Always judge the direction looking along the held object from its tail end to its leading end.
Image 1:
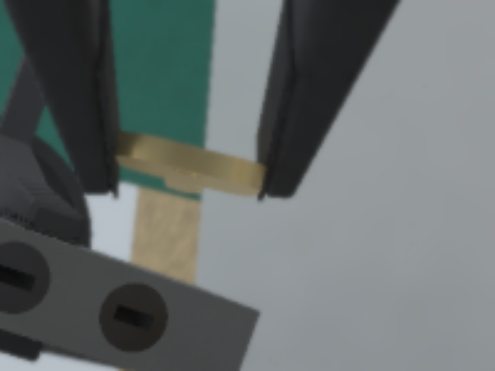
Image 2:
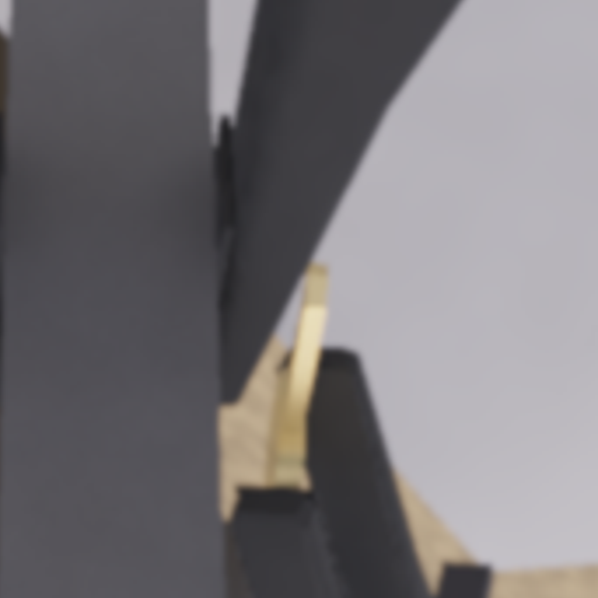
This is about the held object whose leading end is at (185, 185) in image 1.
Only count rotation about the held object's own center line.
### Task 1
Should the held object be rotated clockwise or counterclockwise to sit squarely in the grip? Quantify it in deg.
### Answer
Counterclockwise, 12.8 deg
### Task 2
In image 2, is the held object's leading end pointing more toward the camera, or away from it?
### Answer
Toward
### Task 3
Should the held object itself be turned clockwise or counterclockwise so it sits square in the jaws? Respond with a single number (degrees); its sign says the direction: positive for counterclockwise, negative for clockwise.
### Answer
12.8
